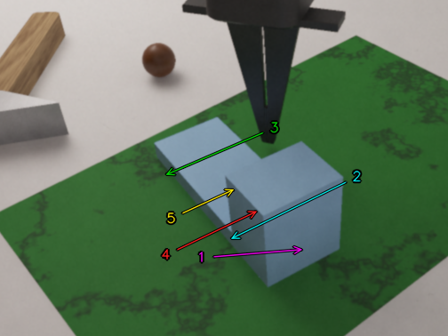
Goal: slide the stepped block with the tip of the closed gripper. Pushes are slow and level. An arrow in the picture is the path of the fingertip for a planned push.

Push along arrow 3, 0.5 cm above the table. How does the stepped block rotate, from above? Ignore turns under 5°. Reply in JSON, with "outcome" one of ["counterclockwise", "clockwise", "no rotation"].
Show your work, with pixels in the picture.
The push goes from (263, 132) to (166, 174).
In the picture, it goes mostly left.
The center of mass is at (259, 198). Projected to the push's height, it's at (261, 216).
The push's line passes above the center of mass.
Pushing left, above the center of mass, turns it counterclockwise.
Answer: {"outcome": "counterclockwise"}
